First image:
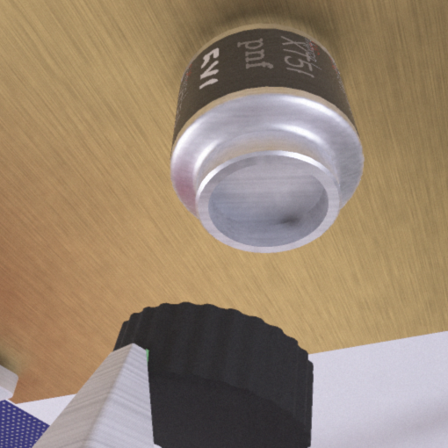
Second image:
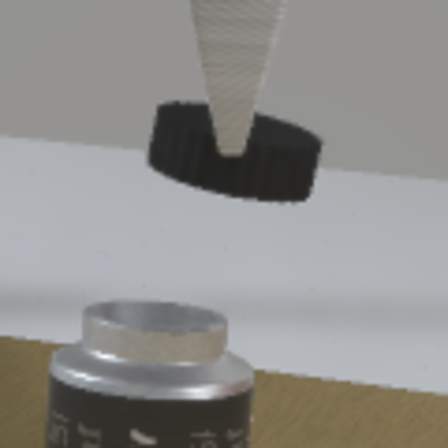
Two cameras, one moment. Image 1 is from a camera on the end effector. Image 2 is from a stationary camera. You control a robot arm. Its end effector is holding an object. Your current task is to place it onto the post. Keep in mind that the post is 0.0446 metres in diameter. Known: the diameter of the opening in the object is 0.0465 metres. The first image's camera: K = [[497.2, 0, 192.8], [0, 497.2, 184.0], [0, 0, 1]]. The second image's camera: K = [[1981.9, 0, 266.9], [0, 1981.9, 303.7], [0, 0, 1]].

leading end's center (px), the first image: x=213, y=358
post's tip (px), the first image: x=267, y=208
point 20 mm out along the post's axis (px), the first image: x=271, y=260
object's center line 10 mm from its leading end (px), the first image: x=206, y=396
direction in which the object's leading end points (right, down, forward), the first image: [0.21, -0.68, 0.70]
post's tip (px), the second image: x=156, y=314
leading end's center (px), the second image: x=228, y=177
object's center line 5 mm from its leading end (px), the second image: x=232, y=161
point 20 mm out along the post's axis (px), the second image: x=160, y=250
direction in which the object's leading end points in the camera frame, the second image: [-0.21, 0.94, 0.27]
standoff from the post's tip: 44.0 mm
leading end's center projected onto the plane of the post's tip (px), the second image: x=218, y=320
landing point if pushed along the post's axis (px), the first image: x=216, y=230
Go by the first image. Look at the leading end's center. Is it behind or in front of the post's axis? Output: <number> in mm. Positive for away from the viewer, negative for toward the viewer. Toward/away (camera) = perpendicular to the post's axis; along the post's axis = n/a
+9.8
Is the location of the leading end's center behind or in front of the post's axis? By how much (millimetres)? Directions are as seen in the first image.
9.8 mm behind
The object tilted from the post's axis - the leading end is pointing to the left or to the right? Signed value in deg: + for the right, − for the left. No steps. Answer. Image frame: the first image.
+9
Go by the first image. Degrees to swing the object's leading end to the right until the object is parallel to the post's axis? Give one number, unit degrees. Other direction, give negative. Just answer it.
-9
